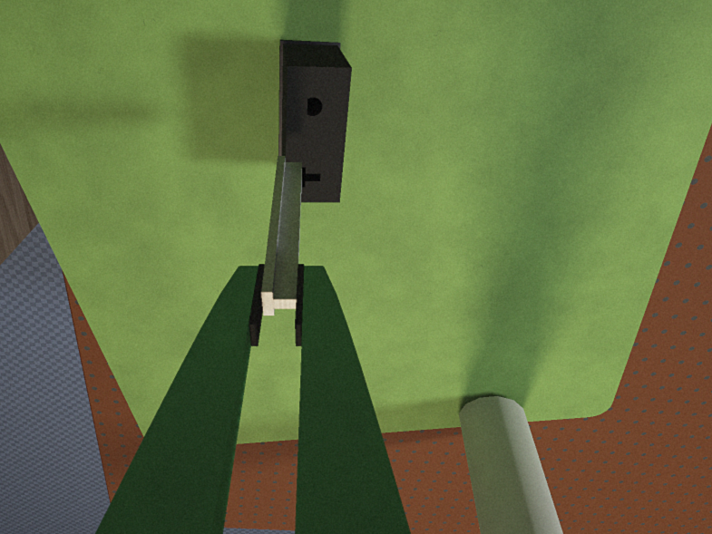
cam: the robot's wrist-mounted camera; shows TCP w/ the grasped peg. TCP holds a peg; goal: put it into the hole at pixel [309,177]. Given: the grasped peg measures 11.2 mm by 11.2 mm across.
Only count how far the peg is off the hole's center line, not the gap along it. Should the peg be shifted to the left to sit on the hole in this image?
No

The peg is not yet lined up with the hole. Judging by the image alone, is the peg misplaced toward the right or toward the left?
Toward the left

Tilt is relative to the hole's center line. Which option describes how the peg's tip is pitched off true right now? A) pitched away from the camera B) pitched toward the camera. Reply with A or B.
B

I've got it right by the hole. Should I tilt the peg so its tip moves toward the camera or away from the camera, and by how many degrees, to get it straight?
Tip away from the camera, 5°

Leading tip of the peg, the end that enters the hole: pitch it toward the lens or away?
Away

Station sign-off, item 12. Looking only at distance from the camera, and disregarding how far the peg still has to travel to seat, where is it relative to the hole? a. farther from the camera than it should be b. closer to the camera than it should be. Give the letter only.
b

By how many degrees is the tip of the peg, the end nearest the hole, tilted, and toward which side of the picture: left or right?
6° to the right
